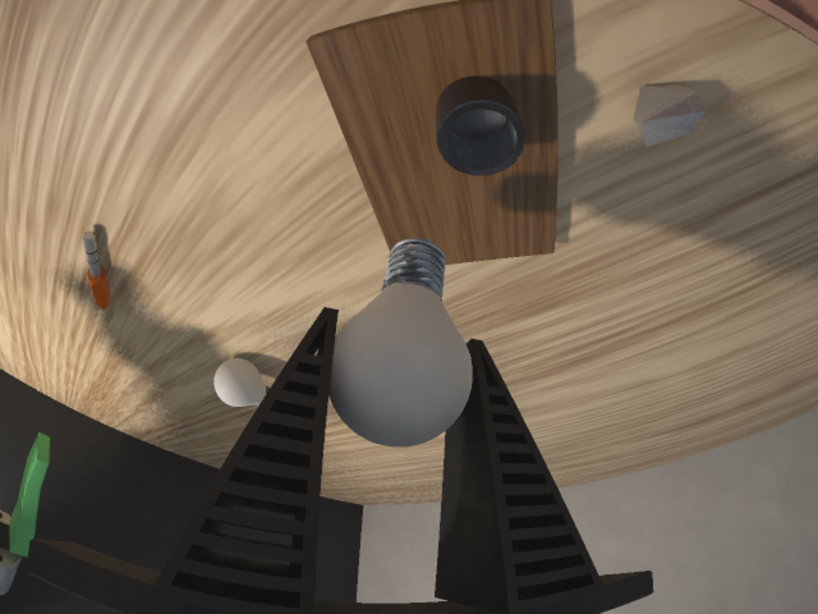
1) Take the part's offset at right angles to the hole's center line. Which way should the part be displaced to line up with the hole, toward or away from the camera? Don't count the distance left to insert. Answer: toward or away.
toward

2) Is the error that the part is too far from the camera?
Yes

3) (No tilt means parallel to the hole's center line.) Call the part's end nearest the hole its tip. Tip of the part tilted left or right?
Right

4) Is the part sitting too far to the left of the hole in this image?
Yes
